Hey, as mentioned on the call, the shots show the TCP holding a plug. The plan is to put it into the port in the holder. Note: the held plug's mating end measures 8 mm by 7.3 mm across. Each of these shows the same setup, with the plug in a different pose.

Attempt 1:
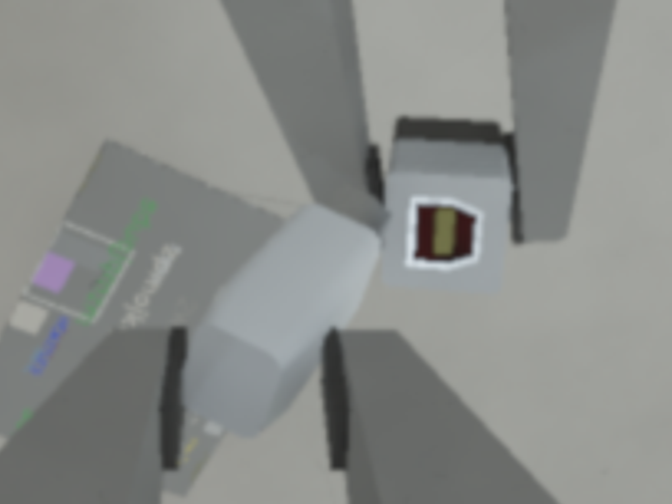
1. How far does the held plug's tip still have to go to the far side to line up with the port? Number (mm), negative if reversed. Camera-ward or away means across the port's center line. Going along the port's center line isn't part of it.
1.9
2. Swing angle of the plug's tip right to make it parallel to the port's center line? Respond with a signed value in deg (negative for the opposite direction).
-13
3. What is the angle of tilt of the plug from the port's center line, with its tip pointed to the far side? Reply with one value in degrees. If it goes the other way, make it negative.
-1
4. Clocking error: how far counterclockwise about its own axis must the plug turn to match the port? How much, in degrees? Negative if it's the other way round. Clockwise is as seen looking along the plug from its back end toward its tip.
17
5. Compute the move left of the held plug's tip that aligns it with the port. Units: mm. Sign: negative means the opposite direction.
-10.9
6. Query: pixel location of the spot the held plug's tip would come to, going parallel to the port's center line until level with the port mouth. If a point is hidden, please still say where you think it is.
x=361, y=212
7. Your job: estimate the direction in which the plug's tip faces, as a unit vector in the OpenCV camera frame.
[0.41, -0.35, 0.84]

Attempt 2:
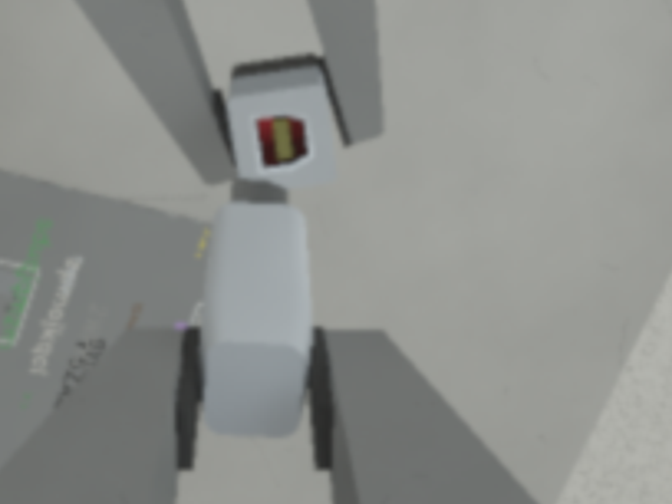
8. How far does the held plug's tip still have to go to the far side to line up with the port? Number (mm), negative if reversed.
0.2
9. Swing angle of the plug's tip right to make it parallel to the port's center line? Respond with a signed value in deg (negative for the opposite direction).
-1
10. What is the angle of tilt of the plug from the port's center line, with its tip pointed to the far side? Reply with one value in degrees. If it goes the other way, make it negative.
-4
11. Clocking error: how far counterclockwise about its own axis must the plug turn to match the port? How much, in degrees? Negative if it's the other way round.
11
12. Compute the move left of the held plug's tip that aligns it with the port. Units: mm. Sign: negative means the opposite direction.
-3.8
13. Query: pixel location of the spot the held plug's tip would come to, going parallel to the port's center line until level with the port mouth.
x=259, y=140
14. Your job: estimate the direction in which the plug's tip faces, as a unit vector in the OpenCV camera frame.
[0.03, -0.40, 0.92]

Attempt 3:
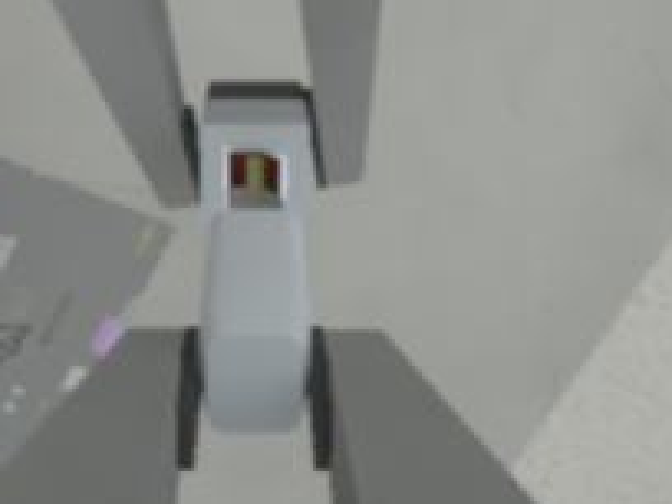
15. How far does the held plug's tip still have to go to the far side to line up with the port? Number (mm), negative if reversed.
0.0
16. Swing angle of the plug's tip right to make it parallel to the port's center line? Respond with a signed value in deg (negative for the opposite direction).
0
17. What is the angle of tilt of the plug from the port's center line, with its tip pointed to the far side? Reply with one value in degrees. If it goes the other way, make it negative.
0
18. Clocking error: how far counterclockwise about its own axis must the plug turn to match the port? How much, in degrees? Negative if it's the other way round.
0
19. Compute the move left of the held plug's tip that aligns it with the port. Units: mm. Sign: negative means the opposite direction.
0.0
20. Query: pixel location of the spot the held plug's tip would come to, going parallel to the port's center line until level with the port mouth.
x=254, y=178
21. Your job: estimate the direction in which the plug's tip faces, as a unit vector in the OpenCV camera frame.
[0.02, -0.36, 0.93]

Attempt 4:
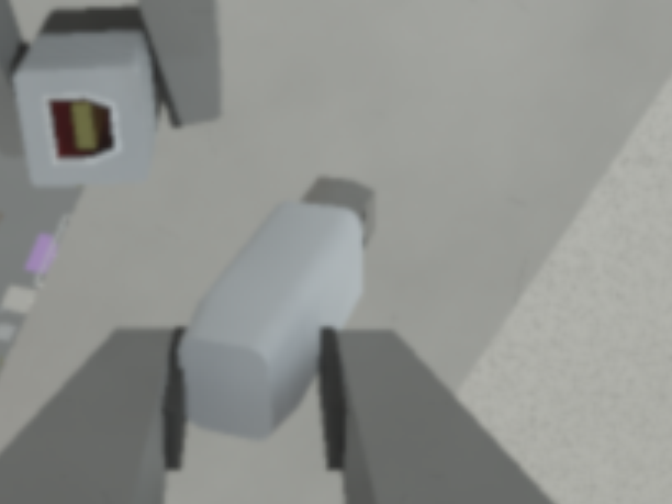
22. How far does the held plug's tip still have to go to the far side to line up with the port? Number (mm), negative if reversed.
-6.7
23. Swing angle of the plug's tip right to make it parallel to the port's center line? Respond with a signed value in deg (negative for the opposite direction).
-22
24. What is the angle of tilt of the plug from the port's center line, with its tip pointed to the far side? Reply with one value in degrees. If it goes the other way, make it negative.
1
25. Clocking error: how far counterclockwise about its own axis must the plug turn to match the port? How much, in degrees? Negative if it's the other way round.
-1
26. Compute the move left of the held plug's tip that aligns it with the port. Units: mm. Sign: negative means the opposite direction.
34.3
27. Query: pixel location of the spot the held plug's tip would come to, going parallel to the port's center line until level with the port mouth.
x=345, y=191
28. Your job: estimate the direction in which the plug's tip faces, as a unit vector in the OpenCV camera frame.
[0.38, -0.41, 0.83]

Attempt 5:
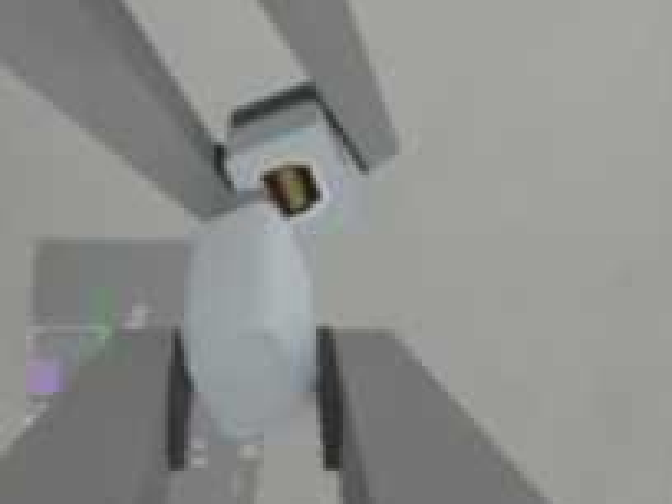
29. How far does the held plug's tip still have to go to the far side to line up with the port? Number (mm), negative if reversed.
3.4
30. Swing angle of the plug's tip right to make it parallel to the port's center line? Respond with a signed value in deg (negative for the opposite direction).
0
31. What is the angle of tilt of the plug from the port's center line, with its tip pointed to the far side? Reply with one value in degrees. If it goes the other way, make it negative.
0
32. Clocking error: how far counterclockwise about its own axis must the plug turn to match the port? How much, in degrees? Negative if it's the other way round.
-2
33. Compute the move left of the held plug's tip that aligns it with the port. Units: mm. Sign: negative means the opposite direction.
-5.8
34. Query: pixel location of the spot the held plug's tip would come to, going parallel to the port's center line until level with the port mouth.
x=252, y=170
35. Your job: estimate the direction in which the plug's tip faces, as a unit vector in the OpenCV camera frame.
[0.02, -0.36, 0.93]
